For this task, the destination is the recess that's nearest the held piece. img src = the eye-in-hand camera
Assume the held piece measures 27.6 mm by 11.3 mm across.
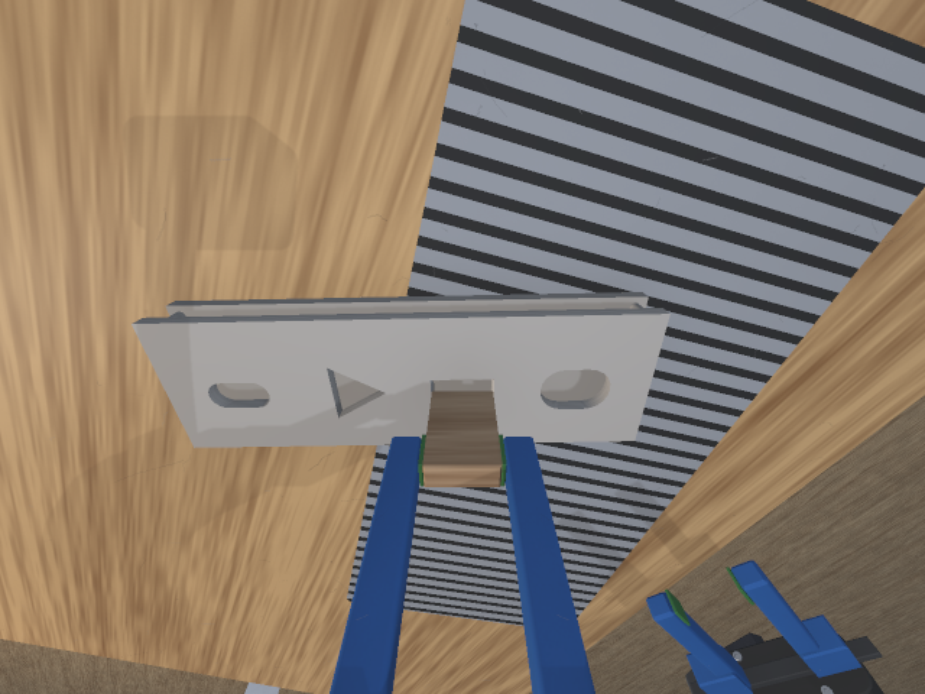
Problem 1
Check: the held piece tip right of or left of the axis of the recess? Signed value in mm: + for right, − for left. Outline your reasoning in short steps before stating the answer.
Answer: Tip at (462, 399), recess at (462, 391)
Gap along the axis ≈ 9.5 mm
Pushed straight in, it lands at (462, 387)
Its miss has a component of 0.1 px left
Scale that way ≈ 2.06 px/mm
Offset = 0.1 / 2.06 = 0.0 mm
Final answer: 0.0
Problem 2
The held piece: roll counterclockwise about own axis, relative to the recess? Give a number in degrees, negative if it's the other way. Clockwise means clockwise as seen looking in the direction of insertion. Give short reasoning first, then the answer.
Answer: Across its tip, its midline runs from (434, 399) to (490, 399)
Matched to the recess, that would run from (434, 400) to (490, 399)
So it's rolled about 1° clockwise
Final answer: -1
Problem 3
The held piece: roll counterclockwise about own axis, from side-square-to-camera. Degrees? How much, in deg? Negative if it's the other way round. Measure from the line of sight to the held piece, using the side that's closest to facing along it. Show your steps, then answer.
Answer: Across its tip, its midline runs from (434, 399) to (490, 399)
Square to the camera, that would run from (434, 399) to (490, 399)
So it's rolled about 0°
Final answer: 0
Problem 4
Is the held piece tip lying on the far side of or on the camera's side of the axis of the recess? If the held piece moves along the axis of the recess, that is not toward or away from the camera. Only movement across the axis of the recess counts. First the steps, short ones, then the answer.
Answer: Tip at (462, 399), recess at (462, 391)
Gap along the axis ≈ 9.5 mm
Pushed straight in, it lands at (462, 387)
Its miss has a component of 4.1 px towards the camera
Scale that way ≈ 1.69 px/mm
Offset = 4.1 / 1.69 = 2.4 mm
Final answer: camera's side
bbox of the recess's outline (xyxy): [432, 380, 492, 402]
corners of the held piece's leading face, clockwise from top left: (433, 391), (491, 391), (490, 408), (434, 408)
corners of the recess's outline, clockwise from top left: (432, 381), (492, 380), (491, 401), (433, 402)
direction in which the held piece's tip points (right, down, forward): [0.00, -0.48, 0.88]
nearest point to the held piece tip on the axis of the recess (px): (462, 404)
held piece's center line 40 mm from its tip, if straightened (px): (462, 466)
